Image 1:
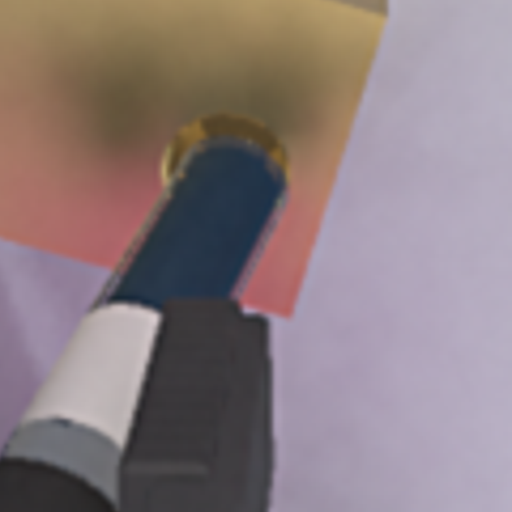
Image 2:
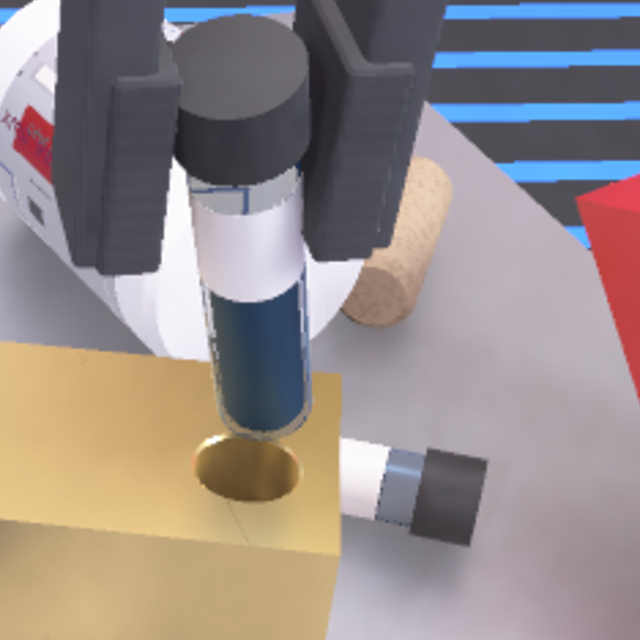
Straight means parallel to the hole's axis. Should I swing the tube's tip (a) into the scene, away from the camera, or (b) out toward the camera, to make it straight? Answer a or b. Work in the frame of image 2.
b
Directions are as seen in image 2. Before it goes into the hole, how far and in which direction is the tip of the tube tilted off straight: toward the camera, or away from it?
20° away from the camera
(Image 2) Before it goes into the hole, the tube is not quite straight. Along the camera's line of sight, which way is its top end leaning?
Toward the camera
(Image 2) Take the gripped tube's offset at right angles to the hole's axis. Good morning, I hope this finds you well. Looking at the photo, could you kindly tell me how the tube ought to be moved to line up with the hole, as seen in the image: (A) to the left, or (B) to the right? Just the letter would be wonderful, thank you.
A
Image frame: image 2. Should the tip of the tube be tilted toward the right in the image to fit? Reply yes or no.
no
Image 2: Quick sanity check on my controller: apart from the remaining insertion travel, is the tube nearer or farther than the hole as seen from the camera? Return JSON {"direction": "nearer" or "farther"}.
{"direction": "farther"}
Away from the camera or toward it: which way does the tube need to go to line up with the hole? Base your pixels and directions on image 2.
toward
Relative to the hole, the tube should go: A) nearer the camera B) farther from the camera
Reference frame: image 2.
A
